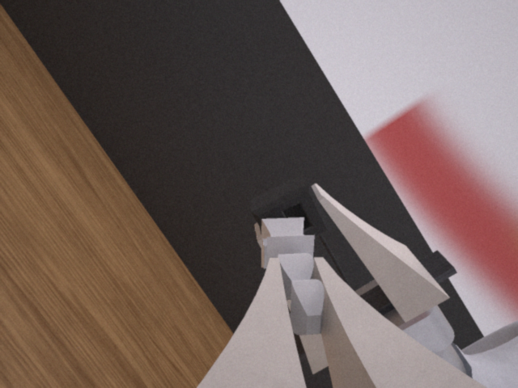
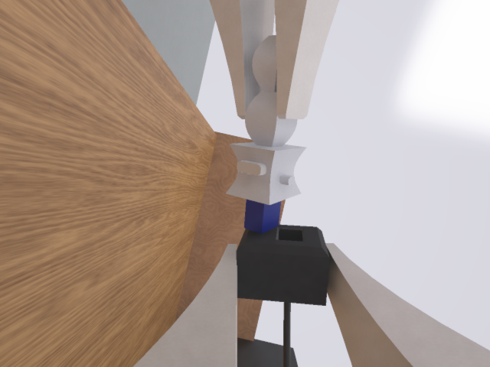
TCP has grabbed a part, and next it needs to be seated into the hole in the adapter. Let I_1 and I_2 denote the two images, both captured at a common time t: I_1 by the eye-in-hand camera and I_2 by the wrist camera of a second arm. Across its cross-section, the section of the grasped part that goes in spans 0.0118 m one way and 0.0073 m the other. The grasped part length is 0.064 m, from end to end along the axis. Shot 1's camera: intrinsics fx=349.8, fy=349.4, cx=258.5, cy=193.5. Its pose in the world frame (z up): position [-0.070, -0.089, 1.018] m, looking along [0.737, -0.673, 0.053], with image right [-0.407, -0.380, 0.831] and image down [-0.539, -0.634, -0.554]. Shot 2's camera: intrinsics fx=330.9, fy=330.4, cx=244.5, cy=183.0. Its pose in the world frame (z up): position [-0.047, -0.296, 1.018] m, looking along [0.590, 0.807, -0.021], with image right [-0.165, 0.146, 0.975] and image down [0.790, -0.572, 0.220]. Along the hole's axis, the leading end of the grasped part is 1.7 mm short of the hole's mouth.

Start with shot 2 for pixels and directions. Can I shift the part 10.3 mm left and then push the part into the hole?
No. That move goes the wrong way. Tilt the part's back end 3° left, pivoting on its leading end. Roll it 27° counterclockwise, as seen from its back end. Shift the part 10.3 mm right. Then push it straight in.
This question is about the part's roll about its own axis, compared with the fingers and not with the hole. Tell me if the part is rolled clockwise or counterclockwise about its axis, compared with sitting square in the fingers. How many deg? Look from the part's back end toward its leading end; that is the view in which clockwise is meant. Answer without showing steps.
0°
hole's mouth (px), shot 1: x=297, y=219
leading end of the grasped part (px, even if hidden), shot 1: x=277, y=230
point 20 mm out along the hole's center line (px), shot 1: x=305, y=238
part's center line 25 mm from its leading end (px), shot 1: x=287, y=257
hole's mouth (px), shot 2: x=290, y=233
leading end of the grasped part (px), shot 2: x=261, y=227
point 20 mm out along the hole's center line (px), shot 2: x=293, y=178
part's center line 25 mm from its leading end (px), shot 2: x=268, y=158
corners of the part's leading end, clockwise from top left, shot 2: x=244, y=228, x=261, y=221, x=277, y=225, x=261, y=233
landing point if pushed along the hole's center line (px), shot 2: x=261, y=231
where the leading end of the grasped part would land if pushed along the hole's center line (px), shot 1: x=277, y=229
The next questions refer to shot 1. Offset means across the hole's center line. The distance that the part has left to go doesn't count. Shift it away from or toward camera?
Toward
